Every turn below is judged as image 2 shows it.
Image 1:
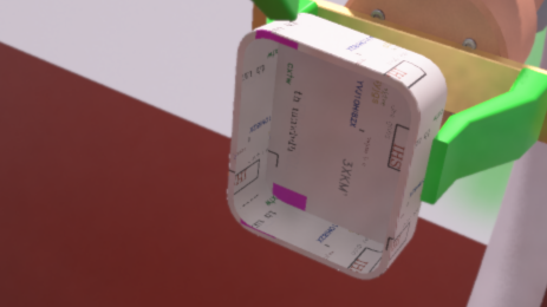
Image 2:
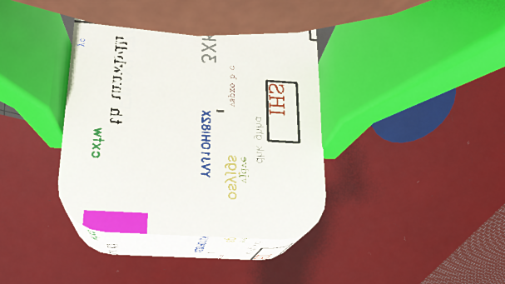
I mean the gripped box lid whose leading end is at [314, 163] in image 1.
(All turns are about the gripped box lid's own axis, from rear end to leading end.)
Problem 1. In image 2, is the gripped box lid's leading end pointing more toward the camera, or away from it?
away
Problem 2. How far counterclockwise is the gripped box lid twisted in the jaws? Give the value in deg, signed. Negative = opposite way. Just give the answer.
1
